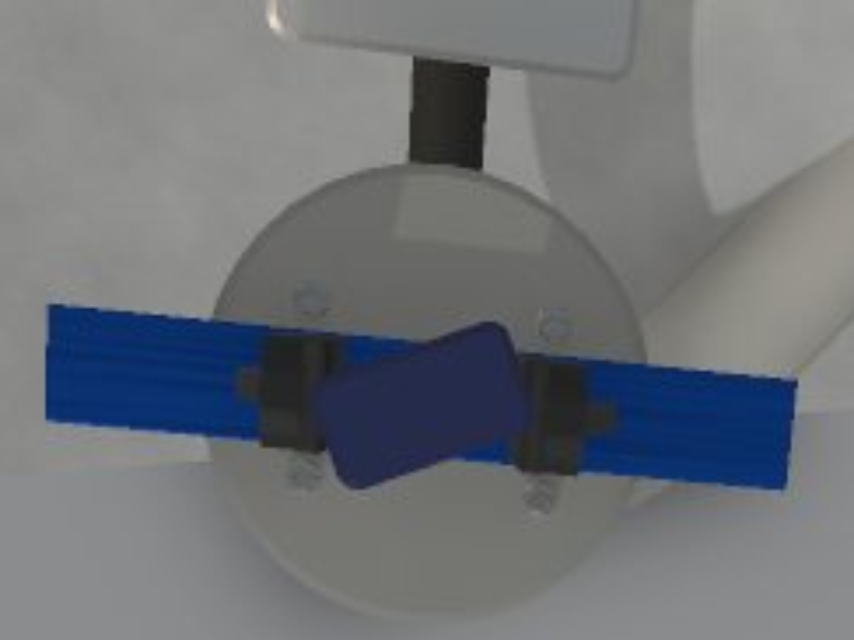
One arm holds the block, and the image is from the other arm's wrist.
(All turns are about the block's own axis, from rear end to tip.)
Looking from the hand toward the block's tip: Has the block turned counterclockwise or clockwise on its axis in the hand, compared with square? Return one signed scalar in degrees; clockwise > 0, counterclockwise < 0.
24
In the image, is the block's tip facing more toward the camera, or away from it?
Toward
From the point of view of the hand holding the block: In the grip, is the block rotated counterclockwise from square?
No
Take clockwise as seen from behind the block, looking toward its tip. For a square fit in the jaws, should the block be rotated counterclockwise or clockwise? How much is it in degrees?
24 degrees counterclockwise
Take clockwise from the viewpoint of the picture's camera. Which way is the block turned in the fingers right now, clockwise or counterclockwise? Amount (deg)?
24 degrees counterclockwise
